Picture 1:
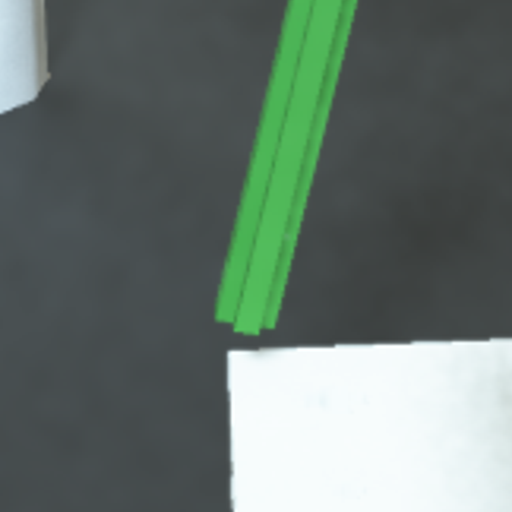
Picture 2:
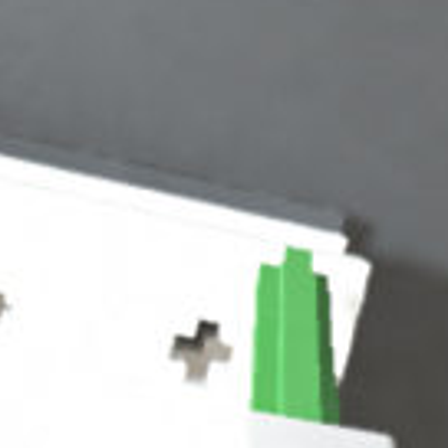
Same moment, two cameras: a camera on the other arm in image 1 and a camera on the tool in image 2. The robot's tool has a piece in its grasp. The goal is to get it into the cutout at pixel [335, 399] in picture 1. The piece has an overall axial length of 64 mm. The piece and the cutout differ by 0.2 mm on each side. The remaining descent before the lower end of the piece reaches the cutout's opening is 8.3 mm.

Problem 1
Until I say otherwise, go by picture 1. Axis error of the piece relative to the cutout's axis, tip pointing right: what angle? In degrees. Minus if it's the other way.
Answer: -14
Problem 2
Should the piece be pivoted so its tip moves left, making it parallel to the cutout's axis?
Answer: No
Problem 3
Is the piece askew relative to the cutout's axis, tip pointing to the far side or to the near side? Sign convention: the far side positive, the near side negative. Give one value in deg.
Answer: 2
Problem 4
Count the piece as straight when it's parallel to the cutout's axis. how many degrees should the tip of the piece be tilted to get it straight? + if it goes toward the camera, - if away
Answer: +2°
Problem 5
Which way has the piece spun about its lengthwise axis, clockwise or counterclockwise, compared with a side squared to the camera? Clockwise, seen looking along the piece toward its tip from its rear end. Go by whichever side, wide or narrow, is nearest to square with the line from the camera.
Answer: Counterclockwise
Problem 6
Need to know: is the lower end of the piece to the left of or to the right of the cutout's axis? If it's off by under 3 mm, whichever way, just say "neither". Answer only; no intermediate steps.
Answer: Left
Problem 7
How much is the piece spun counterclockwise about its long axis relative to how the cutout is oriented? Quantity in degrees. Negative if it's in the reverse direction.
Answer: 3
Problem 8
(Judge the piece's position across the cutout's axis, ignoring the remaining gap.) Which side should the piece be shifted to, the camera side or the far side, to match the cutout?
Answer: The camera side, 5.2 mm.
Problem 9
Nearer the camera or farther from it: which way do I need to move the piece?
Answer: Nearer the camera.
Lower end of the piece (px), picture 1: (244,318)
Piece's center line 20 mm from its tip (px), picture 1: (281,168)
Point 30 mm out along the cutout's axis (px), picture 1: (332,163)
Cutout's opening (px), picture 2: (204,353)
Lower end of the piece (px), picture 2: (291,280)
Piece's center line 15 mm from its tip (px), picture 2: (292,344)
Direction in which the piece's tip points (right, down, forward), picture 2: [0.00, -0.43, 0.90]
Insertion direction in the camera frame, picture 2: [-0.11, -0.22, 0.97]
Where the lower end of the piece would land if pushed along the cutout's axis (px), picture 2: (282,266)
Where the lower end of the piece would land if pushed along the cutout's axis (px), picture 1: (245,381)
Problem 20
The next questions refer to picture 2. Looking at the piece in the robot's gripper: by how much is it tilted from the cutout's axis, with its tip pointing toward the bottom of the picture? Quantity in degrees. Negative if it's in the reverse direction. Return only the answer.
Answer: -13
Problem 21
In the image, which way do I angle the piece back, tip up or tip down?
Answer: Tip down
